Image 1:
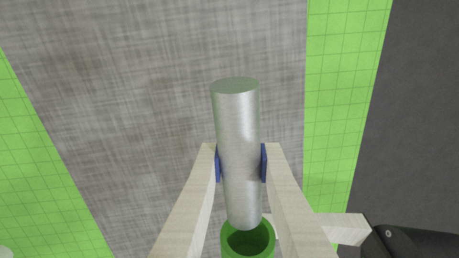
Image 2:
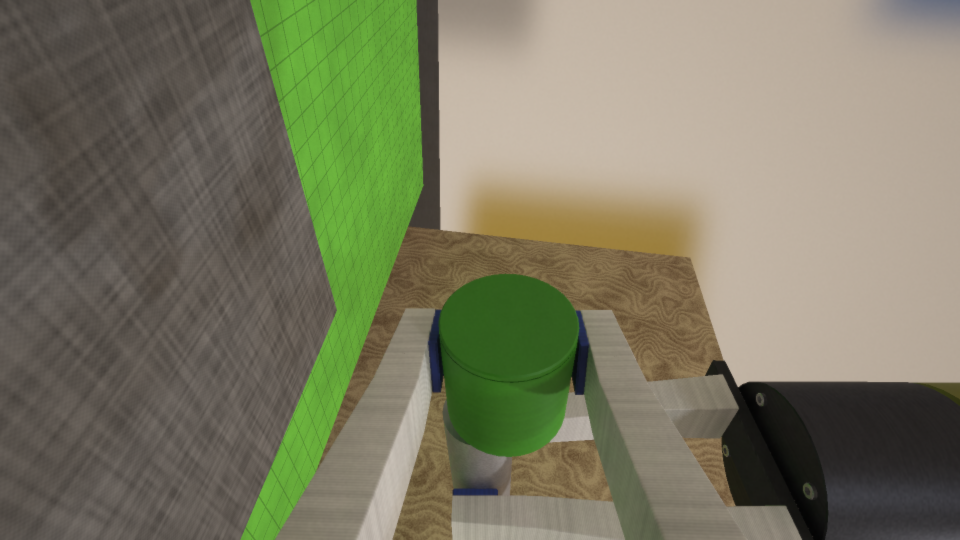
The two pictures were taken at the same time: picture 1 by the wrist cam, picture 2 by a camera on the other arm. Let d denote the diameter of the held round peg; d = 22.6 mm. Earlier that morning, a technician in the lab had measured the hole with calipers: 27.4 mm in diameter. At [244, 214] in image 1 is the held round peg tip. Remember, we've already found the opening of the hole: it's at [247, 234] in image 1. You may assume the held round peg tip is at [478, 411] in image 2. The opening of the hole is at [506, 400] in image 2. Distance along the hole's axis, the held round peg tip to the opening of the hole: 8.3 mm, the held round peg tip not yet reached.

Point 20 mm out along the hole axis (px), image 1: [248, 213]
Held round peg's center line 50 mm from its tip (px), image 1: [239, 152]
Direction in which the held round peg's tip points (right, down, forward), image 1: [0.09, 0.87, 0.49]
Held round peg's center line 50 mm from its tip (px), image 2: [481, 476]
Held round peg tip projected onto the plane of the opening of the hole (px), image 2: [478, 395]
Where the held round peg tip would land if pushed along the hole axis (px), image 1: [244, 223]
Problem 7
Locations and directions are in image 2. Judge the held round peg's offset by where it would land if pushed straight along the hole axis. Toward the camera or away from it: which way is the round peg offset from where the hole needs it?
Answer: Away
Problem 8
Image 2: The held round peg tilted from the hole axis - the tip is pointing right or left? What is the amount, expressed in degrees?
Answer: 0°
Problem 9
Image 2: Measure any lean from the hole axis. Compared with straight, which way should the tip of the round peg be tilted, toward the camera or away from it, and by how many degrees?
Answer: Away from the camera, 4°
